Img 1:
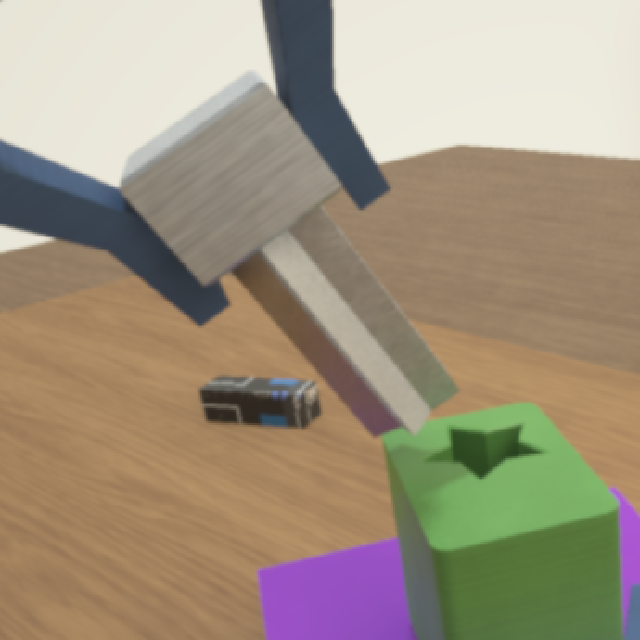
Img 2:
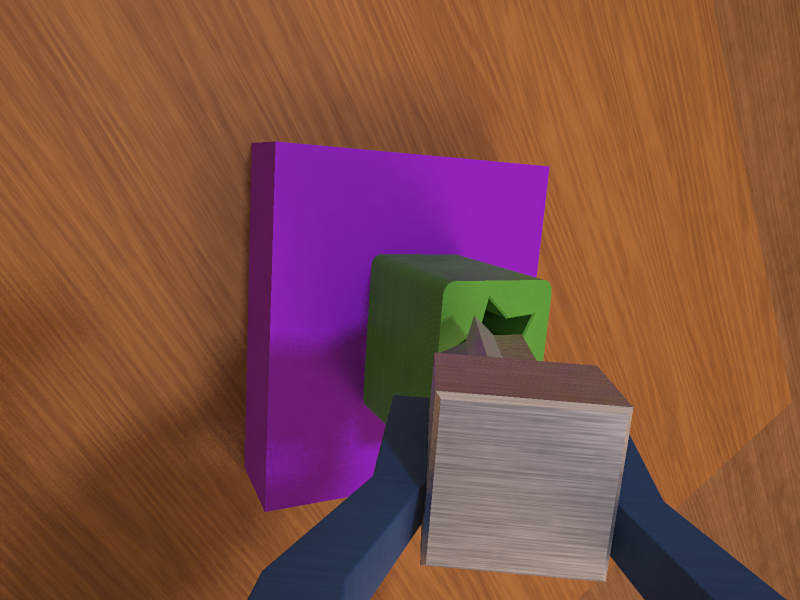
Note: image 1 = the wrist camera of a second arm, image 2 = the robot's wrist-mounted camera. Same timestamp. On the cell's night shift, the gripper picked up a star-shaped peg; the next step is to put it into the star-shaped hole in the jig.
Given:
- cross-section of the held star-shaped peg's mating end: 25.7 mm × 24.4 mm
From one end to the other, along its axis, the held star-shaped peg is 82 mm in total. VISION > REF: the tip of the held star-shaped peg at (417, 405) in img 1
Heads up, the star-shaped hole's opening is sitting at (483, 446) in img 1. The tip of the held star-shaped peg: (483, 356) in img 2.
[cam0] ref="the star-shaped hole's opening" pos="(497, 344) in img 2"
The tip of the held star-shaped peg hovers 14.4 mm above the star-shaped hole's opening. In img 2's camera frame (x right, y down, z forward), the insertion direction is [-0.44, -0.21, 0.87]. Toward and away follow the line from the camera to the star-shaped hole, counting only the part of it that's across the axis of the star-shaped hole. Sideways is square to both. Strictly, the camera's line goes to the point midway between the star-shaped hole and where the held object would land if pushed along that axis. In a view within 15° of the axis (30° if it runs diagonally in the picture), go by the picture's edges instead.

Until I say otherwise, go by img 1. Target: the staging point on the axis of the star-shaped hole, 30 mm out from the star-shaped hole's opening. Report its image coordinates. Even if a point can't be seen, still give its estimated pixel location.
(472, 337)

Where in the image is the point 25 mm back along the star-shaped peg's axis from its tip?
(357, 330)

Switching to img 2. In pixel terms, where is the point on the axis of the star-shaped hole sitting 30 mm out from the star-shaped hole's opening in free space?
(554, 372)

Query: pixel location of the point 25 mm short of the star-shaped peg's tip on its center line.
(491, 383)

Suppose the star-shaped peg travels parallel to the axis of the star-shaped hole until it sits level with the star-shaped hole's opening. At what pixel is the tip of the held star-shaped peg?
(459, 343)

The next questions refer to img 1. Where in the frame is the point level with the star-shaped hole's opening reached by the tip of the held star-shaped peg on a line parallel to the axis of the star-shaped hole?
(424, 456)

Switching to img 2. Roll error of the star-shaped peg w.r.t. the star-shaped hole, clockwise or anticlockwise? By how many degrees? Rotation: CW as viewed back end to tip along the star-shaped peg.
0.0 degrees

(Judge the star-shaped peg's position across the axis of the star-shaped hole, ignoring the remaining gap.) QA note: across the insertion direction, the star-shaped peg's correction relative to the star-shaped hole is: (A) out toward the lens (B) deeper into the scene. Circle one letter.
B

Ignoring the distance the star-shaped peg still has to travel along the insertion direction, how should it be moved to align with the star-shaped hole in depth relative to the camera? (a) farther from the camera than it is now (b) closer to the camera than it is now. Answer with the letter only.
a

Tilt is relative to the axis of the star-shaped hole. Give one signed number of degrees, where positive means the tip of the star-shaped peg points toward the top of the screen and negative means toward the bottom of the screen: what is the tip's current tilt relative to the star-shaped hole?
12.0

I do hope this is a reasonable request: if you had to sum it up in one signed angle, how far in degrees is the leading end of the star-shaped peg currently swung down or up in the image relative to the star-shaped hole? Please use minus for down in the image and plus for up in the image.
+12.0°

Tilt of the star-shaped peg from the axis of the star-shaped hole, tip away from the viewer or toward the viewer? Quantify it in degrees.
25.8 degrees away

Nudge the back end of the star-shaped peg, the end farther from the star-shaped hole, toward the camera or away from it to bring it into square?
Away from it
